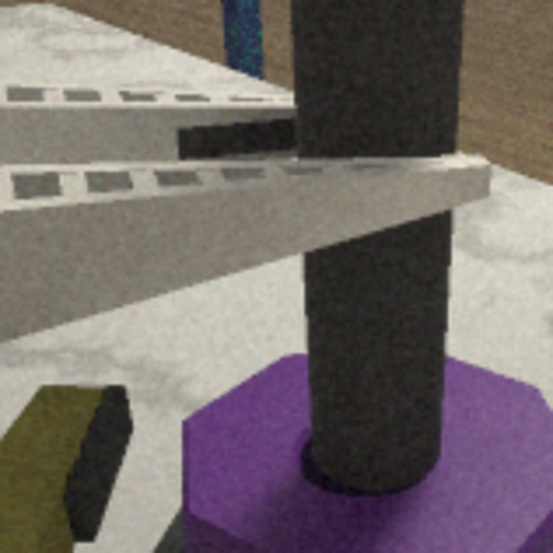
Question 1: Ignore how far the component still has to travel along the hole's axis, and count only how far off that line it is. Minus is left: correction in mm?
-2.1 mm
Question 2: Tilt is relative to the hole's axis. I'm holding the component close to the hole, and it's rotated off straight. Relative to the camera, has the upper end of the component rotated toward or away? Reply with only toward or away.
toward
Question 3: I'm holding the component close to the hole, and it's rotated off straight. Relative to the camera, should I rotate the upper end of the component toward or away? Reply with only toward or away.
away
